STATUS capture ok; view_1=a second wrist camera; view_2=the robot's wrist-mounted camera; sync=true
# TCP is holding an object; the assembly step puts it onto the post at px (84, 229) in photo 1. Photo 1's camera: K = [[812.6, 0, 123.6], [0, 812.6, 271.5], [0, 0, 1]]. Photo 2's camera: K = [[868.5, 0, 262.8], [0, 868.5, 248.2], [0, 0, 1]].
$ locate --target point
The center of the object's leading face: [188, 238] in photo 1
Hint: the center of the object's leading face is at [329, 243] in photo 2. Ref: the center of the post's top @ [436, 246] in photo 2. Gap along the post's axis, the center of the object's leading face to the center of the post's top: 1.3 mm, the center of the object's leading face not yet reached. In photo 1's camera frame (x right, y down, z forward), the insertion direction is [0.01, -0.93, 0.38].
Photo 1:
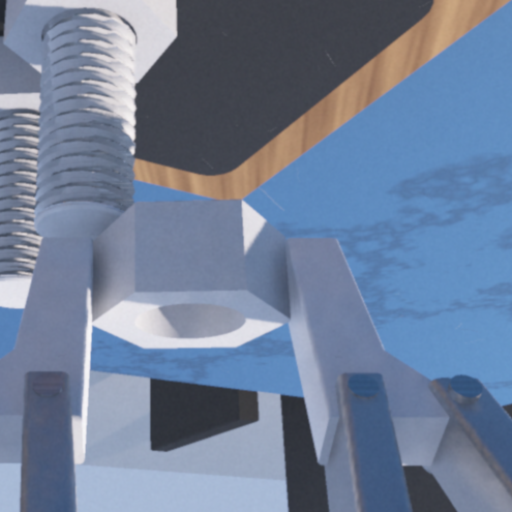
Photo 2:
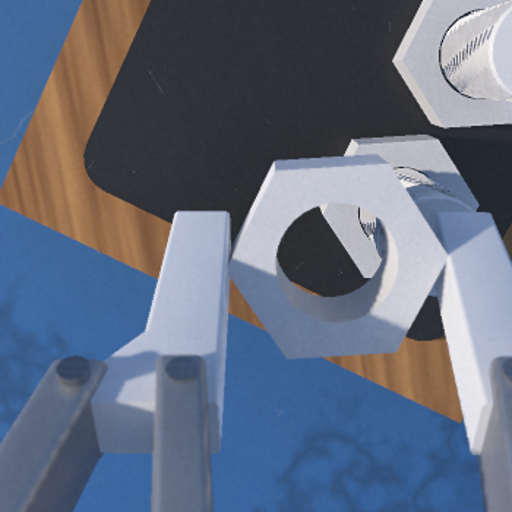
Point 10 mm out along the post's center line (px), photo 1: [82, 278]
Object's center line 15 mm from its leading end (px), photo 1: [190, 311]
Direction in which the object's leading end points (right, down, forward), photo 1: [0.01, -0.93, 0.38]
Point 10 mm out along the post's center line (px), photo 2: [447, 258]
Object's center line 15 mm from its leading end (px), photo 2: [335, 261]
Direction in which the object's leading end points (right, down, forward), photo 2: [0.01, -0.20, 0.98]
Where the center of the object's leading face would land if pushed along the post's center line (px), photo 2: [329, 242]
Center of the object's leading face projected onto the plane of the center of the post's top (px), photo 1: [187, 231]
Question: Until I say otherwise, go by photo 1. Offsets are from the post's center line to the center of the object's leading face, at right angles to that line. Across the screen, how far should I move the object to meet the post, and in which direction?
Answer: 19.9 mm to the left
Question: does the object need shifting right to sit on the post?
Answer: no
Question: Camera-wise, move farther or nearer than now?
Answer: Nearer
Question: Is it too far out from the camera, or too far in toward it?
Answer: Too far out from the camera, 0.9 mm.
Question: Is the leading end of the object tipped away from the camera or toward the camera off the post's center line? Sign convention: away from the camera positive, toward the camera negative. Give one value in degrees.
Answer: 0
